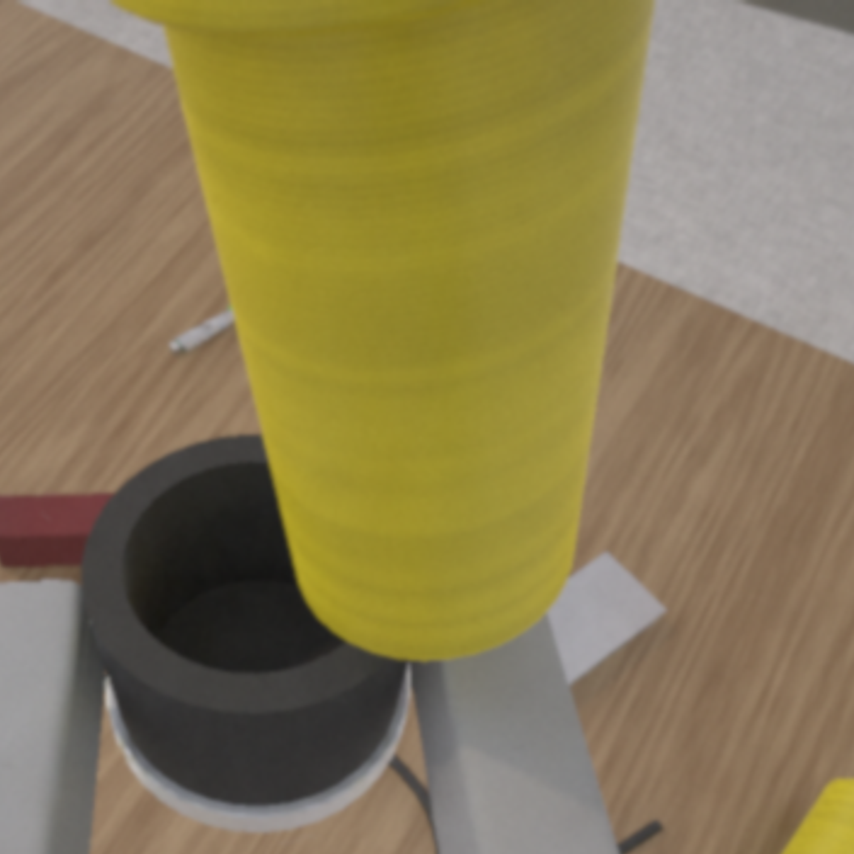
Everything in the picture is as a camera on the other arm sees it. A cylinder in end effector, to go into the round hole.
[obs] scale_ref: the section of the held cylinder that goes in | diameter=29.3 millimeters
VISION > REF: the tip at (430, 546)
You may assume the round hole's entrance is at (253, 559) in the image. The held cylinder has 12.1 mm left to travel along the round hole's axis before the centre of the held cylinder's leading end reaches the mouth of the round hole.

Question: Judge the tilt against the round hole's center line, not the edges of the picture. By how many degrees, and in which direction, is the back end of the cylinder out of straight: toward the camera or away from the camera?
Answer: 1.6°, away from the camera
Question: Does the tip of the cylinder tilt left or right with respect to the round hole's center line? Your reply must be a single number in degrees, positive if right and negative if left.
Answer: 10.1
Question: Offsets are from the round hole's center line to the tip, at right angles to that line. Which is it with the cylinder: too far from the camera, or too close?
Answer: Too close to the camera, 5 mm.
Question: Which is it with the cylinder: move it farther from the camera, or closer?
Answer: Move it farther from the camera, 5 mm.
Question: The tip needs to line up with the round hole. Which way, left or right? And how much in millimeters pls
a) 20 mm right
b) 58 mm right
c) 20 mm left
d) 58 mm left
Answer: c
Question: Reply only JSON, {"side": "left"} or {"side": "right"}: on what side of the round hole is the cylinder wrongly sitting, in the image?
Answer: {"side": "right"}
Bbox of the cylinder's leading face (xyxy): [297, 450, 572, 660]
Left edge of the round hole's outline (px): (124, 549)
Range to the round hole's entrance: 11.4 cm
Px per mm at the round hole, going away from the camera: 6.5
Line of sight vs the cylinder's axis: 39.8°
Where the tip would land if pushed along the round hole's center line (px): (415, 609)
